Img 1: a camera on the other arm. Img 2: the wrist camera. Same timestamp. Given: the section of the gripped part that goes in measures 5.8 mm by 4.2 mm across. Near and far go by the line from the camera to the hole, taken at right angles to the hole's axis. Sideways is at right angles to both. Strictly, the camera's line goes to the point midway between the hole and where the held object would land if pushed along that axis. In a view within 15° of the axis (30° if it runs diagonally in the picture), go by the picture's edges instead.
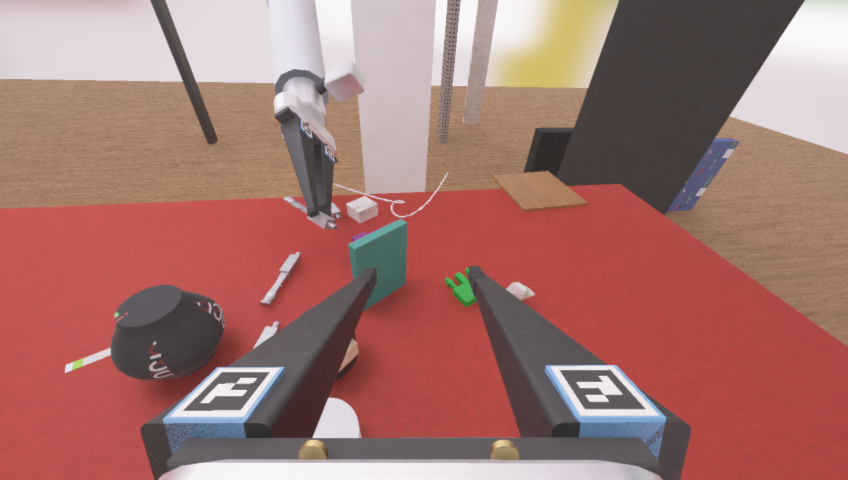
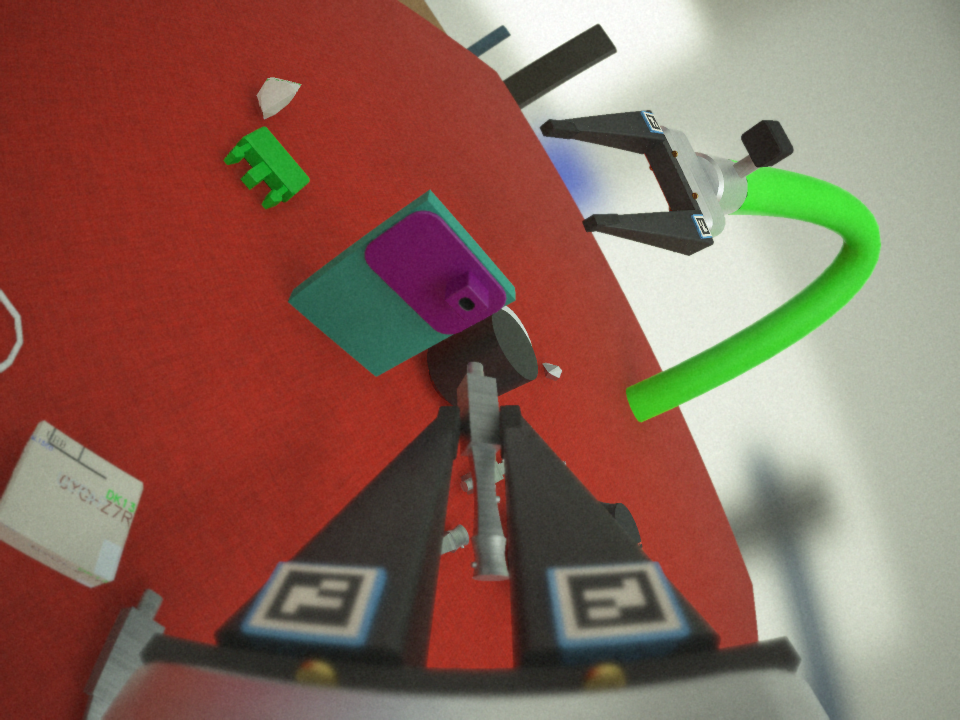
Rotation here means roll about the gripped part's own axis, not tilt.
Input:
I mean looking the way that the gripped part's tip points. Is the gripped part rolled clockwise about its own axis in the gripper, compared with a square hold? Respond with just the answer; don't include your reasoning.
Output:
yes
